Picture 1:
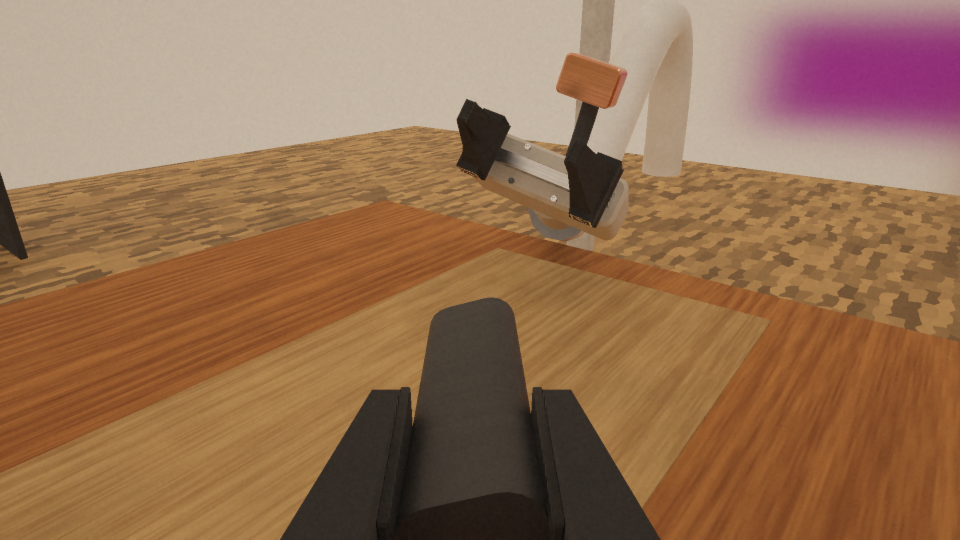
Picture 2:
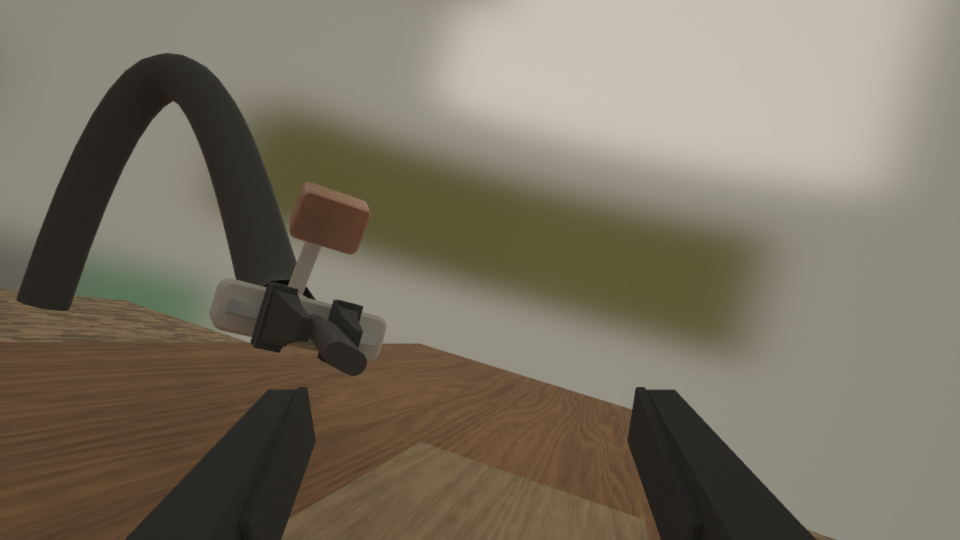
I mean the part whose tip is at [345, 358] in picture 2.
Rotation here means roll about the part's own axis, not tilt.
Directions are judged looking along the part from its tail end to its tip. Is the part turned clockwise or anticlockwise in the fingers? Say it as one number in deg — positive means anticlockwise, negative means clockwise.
15
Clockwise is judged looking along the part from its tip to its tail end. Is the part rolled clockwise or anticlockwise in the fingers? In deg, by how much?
clockwise, 15 deg
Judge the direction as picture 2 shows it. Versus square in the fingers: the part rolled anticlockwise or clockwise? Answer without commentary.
clockwise
